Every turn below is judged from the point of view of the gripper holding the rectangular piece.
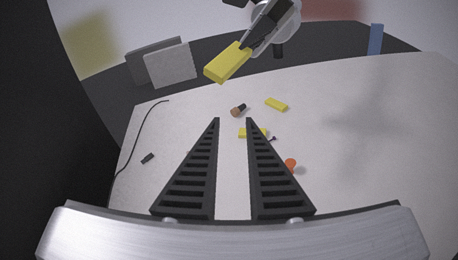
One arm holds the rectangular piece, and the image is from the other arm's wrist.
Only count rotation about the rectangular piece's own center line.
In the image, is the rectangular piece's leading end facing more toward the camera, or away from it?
Toward
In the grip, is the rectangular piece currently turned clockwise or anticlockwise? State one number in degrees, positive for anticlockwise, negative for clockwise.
-15.5
